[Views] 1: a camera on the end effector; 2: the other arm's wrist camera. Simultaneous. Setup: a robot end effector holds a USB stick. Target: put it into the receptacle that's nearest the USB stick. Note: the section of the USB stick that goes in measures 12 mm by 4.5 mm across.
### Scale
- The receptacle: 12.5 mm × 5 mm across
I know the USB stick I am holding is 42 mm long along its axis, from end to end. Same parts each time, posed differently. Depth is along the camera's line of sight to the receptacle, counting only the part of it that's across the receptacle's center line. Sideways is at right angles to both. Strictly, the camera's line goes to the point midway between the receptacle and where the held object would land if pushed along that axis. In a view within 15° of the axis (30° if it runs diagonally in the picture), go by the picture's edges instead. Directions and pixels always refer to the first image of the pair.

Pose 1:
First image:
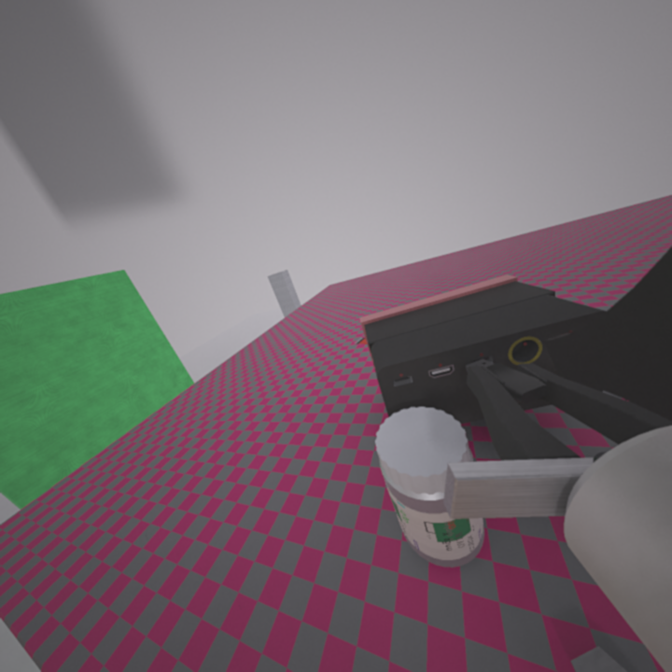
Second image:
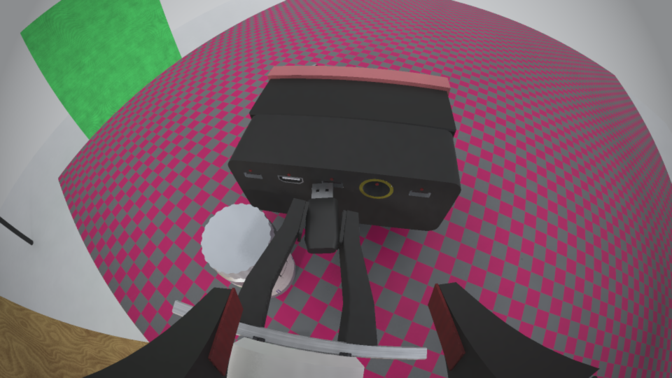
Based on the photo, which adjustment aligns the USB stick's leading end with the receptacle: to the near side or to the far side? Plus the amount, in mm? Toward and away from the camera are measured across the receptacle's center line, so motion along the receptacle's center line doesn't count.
Far side, 3 mm
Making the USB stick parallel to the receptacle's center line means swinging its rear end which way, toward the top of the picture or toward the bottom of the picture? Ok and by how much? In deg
Down, 13°
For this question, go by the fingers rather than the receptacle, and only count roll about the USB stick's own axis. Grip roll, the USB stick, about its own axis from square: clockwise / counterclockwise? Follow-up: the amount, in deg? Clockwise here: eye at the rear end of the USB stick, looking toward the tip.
Counterclockwise, 17°
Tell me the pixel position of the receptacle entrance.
(482, 361)
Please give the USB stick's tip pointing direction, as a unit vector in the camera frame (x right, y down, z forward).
[-0.10, -0.20, 0.97]

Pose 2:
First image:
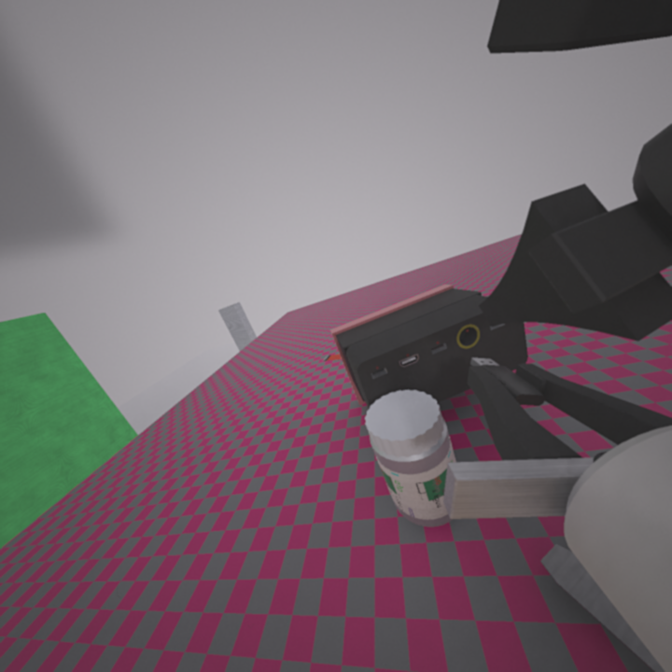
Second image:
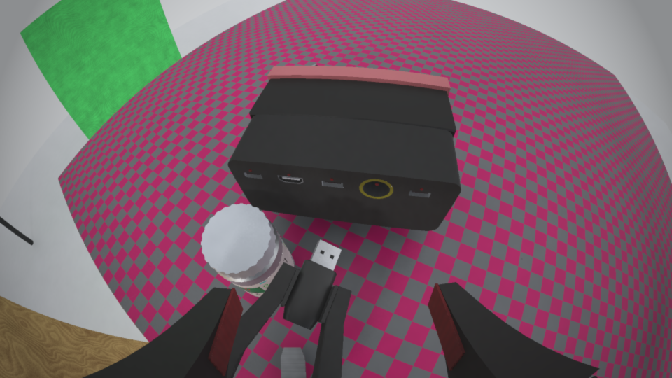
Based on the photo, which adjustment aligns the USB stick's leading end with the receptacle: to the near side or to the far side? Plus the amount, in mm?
Near side, 2 mm
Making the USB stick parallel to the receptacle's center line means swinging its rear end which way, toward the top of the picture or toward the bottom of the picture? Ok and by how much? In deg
Up, 8°
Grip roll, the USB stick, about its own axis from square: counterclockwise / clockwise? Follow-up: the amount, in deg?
Clockwise, 7°
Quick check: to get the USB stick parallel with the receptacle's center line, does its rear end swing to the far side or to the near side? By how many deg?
Far side, 7°
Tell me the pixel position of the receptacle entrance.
(439, 348)
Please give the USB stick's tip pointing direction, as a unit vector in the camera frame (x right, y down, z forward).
[0.02, -0.32, 0.95]
